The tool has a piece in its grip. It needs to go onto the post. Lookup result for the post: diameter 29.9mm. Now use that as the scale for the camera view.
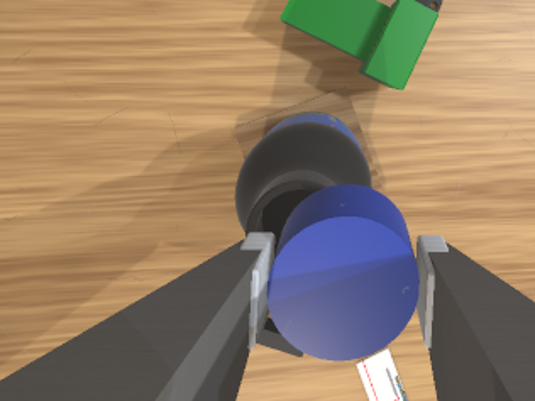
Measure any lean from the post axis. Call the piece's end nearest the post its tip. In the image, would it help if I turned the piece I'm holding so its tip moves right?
No

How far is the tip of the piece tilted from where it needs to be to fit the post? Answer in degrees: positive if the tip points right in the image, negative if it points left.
+3°

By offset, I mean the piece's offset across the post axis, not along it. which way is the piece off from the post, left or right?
right

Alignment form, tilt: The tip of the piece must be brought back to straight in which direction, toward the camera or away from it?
The tip must be brought back 9° away from the camera.

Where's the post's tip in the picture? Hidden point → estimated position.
(297, 231)

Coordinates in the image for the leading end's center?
(345, 245)

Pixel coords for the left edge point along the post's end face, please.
(247, 233)

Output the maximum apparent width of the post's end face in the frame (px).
102

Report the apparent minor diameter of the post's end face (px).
95

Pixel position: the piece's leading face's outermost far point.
(343, 306)

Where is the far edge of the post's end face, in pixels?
(295, 281)

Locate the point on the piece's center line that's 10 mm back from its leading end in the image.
(345, 267)

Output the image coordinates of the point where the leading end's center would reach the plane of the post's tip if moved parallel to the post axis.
(343, 229)
